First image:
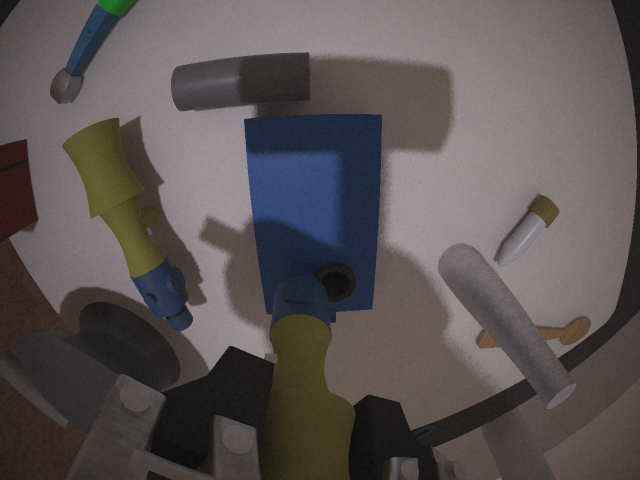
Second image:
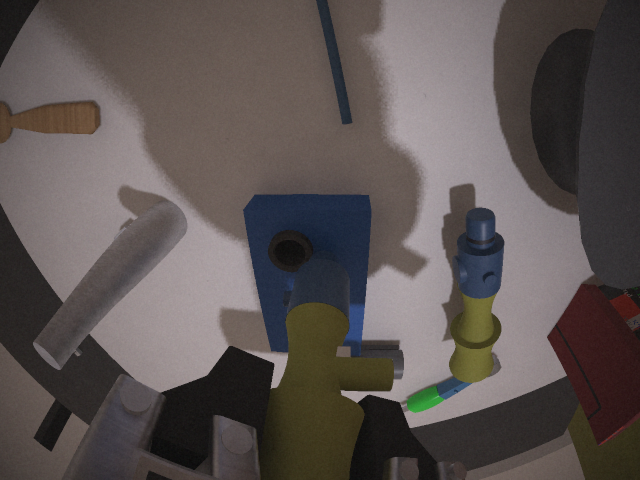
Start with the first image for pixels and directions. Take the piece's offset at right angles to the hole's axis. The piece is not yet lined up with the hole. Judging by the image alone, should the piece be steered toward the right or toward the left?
Toward the right
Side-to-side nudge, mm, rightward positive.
12.1 mm
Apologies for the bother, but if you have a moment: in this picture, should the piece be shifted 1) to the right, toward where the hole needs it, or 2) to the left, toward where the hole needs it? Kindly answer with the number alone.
1
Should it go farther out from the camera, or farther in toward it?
Farther out from the camera, 3.2 mm.
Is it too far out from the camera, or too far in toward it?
Too far in toward the camera, 3.2 mm.
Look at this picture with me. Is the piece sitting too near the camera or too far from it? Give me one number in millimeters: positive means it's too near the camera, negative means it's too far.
+3.2 mm
